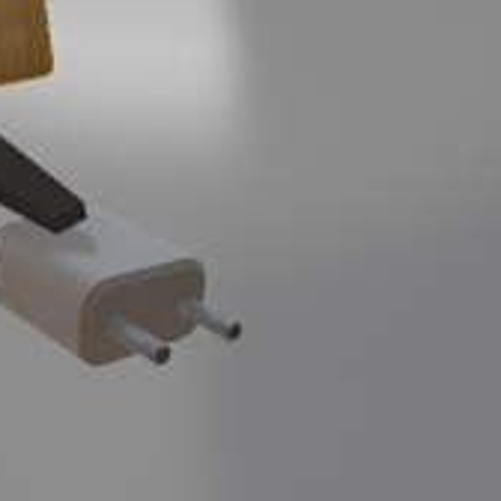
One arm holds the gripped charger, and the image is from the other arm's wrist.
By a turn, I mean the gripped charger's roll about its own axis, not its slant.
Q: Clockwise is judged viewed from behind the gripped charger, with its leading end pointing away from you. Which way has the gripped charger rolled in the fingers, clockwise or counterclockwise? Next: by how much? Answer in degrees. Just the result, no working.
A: Counterclockwise, 17 deg
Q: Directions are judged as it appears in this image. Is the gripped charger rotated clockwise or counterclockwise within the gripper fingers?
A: Clockwise
